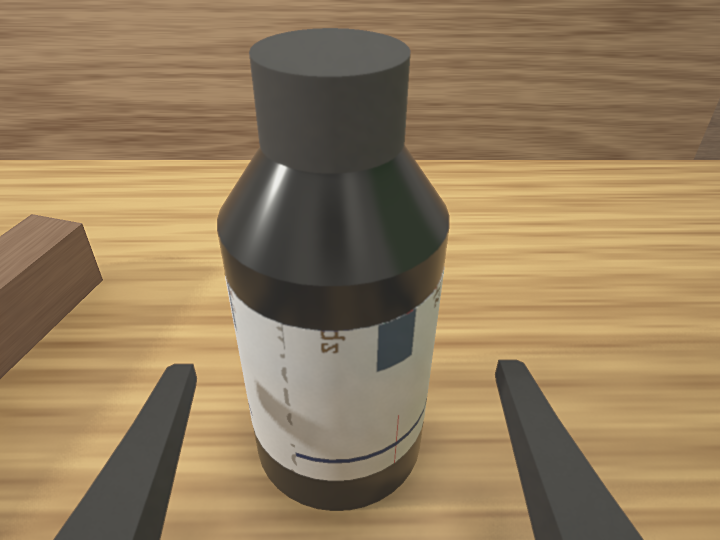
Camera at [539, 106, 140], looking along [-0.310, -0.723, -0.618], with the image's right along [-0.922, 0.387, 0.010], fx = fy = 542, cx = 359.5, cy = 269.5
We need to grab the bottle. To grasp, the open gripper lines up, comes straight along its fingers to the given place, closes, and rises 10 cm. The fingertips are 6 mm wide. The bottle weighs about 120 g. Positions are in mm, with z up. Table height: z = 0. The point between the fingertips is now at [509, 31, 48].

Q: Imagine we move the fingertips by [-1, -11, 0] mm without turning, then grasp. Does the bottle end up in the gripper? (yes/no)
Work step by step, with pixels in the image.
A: Open fingertips: [193, 336] and [474, 333]
Their height above the table: 47 mm
Way in: clear.
The fingers overlap it by 18 mm from their tips.
Width at the pads: 46 mm
Once gripped, the pads press on it about 15° from head-on.
Weight: about 120 g
Center of mass: [336, 316]
The pads can hold that.
Answer: yes

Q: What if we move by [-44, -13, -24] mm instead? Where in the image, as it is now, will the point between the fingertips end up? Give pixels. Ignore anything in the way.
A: [469, 349]

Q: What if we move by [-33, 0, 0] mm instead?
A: [472, 329]

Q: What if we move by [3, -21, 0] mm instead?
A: [303, 312]

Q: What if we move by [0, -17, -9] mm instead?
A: [323, 345]

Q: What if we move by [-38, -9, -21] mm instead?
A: [461, 357]

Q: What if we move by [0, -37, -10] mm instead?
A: [299, 301]

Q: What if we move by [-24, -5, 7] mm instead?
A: [436, 305]

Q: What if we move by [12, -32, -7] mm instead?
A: [260, 314]
